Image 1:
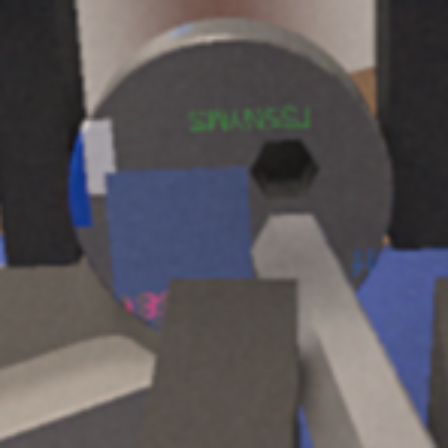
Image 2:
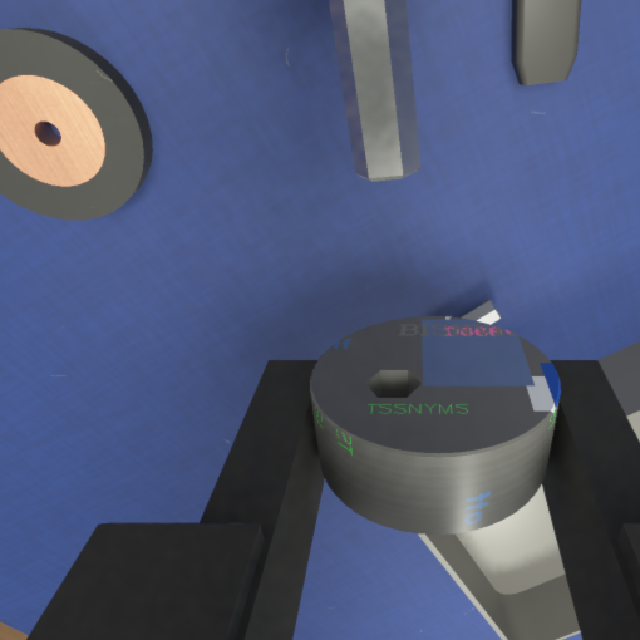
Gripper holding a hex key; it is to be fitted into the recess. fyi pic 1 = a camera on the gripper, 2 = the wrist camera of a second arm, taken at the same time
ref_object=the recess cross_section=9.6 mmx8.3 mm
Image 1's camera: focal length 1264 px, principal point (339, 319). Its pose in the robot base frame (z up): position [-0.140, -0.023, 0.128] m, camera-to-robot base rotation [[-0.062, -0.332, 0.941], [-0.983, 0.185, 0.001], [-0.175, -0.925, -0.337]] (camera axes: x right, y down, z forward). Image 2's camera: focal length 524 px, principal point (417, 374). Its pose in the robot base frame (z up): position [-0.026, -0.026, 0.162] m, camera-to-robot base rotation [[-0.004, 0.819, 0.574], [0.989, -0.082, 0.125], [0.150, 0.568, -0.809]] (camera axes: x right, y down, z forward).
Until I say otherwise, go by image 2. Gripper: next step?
Tilt the hex key's rear end 5.6 deg right, pivoting on its tip. Then slide it straight in.
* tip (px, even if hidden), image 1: (290, 247)
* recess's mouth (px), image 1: (284, 170)
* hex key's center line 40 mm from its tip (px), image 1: (355, 401)
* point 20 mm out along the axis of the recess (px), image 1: (289, 212)
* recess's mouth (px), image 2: (393, 383)
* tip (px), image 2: (388, 174)
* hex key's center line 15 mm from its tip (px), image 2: (372, 43)
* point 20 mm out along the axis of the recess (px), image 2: (390, 273)
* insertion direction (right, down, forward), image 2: [0.00, 0.84, 0.55]
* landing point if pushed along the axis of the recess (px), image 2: (394, 383)
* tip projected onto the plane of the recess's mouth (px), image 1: (282, 169)
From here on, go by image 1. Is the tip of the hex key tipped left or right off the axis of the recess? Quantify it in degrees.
left, 5.6 deg
